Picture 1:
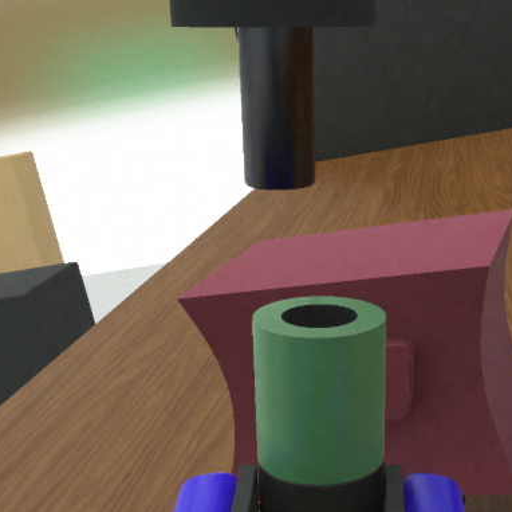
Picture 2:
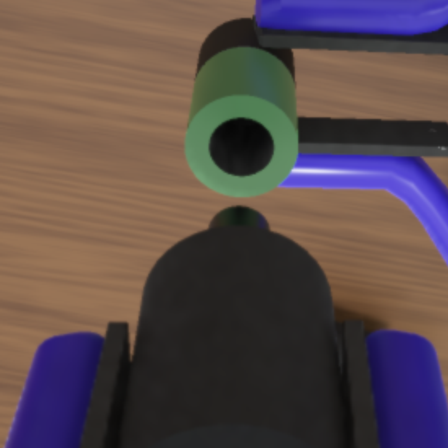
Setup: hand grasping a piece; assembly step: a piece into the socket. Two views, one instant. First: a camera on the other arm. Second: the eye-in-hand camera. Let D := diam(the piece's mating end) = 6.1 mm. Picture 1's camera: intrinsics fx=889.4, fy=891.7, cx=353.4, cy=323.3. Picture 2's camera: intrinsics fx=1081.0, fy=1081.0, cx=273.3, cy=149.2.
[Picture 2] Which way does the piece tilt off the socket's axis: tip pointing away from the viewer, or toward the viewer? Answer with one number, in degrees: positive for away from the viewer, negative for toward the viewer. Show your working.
If it were straight, the piece would be seen about 31° from end-on
It's seen about 31° from end-on
Its tail end leans 31 - 31 = 0°
Answer: 0
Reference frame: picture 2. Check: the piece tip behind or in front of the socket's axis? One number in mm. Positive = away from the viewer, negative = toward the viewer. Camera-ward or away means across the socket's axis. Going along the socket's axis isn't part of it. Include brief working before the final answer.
Picture 2: tip at [239, 231], socket at [241, 147]
Picture 1: tip at [280, 183], socket at [319, 315]
Let g be the gap along the axis, d the offset away from picture 2's camera, and s the offset to the right in picture 2
s ≈ 0.2 mm
In picture 2 it looks 8.2 mm out along the axis: 0.44 g + 0.9 d = 8.2
In picture 1 it looks 11.3 mm out along the axis: 0.95 g - 0.31 s = 11.3
Solving: g = 12.0 mm, d = 3.3 mm
Answer: +3.3
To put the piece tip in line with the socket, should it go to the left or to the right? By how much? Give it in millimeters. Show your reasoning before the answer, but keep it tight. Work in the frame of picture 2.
Tip at [239, 231], socket at [241, 147]
Gap along the axis ≈ 11.9 mm
Pushed straight in, it lands at [242, 174]
Its miss has a component of 2.1 px to the right
Scale that way ≈ 9.42 px/mm
Offset = 2.1 / 9.42 = 0.2 mm
Answer: 0.2 mm left
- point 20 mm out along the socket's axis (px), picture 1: [316, 85]
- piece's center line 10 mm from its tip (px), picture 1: [276, 61]
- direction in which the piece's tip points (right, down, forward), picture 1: [0.00, 0.94, 0.33]
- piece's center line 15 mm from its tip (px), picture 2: [236, 322]
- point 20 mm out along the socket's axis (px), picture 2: [235, 246]
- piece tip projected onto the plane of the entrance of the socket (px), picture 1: [283, 316]
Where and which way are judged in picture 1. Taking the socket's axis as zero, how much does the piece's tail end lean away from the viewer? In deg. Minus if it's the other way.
-1
